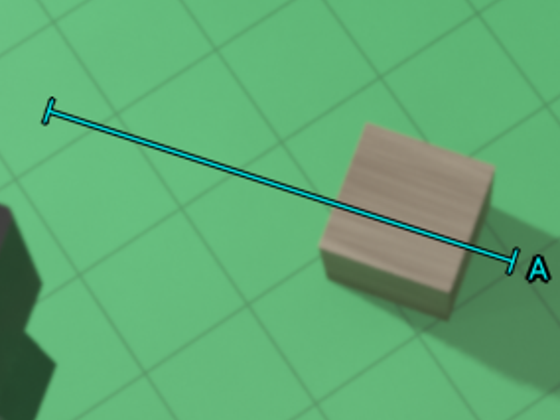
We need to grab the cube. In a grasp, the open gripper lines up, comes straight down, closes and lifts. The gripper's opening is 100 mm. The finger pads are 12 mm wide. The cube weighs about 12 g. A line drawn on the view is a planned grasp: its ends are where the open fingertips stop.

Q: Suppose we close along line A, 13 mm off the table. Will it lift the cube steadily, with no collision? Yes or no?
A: Yes
